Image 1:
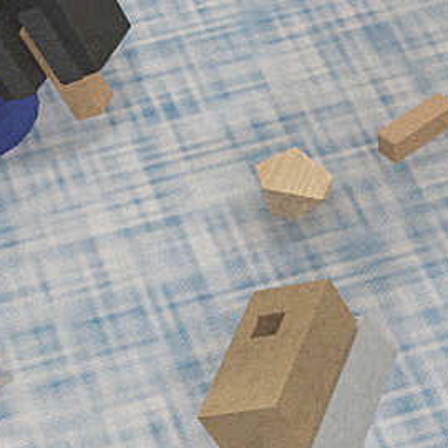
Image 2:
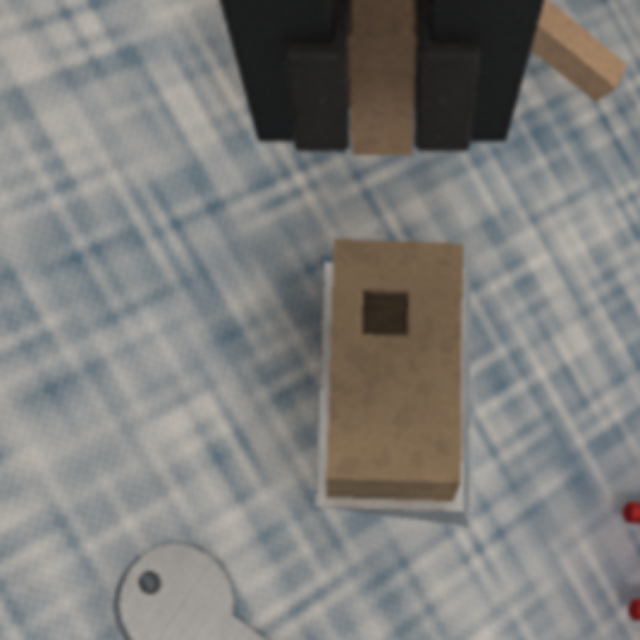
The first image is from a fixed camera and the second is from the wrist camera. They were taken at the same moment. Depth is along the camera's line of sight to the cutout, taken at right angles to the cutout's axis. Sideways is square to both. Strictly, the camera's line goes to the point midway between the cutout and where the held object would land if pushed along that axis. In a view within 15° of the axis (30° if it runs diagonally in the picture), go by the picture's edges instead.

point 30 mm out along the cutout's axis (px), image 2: [392, 246]
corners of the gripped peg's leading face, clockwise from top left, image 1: [91, 104], [112, 97], [101, 113], [80, 120]
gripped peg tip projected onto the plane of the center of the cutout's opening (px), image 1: [252, 334]
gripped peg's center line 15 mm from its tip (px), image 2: [382, 59]
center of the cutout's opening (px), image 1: [267, 324]
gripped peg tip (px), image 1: [96, 109]
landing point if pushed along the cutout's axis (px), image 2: [365, 328]
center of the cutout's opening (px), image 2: [385, 313]
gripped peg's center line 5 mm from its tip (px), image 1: [84, 91]
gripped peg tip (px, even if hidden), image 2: [382, 131]
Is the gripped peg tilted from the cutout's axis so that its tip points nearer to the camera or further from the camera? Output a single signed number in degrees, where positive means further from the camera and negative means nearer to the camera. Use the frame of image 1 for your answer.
-5
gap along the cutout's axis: 73.8 mm
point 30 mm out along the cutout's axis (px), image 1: [208, 237]
